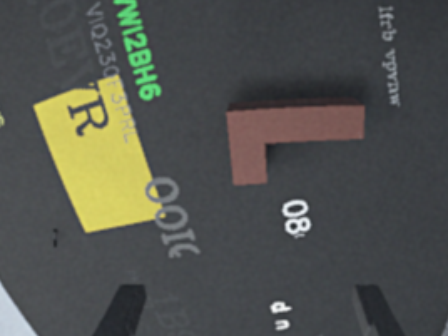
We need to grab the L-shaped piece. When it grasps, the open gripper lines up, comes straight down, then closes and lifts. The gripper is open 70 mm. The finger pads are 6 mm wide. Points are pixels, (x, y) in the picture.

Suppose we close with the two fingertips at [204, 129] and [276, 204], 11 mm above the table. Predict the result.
It slips out as the fingers close.
